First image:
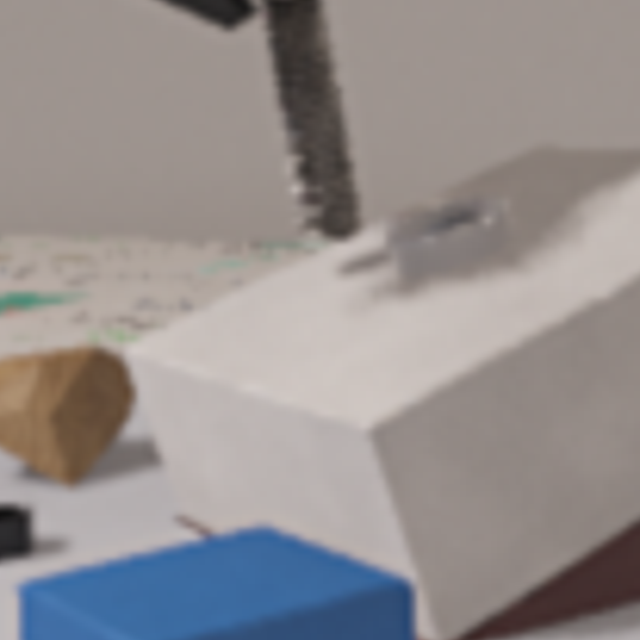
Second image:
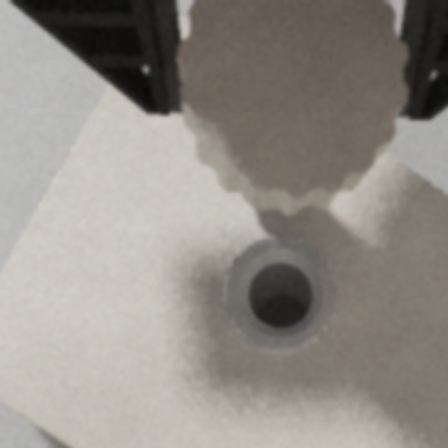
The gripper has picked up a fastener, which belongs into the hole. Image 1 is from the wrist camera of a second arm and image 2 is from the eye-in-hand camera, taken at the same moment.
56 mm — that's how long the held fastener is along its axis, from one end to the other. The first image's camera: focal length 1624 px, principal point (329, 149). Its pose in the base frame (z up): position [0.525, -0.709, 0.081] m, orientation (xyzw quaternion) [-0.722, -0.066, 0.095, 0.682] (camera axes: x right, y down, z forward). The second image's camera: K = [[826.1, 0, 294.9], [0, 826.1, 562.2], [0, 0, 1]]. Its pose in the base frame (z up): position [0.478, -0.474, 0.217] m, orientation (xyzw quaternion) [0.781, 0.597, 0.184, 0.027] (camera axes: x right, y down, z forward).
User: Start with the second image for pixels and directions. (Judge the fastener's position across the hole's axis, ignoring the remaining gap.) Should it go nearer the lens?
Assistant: Yes
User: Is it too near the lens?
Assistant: No
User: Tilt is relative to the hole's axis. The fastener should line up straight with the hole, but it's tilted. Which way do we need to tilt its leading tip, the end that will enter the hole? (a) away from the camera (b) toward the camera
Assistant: b
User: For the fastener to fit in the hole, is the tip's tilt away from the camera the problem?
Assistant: Yes
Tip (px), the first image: (332, 237)
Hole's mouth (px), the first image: (444, 218)
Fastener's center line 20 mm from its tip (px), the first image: (313, 126)
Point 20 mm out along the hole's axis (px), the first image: (409, 109)
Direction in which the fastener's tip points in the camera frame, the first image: [0.16, 0.97, 0.17]
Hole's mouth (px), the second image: (280, 293)
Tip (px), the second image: (266, 178)
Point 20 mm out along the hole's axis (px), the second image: (278, 267)
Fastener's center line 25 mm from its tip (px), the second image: (276, 142)
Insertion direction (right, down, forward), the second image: [0.00, -0.11, 0.99]
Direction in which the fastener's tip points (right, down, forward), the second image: [-0.10, -0.22, 0.97]
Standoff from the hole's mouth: 0.0010 m
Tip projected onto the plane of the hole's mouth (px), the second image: (266, 180)
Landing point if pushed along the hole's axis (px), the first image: (333, 242)
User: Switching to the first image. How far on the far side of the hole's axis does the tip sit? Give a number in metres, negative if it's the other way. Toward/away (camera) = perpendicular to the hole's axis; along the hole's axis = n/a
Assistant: 0.0077
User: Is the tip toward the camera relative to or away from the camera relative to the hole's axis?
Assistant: Away
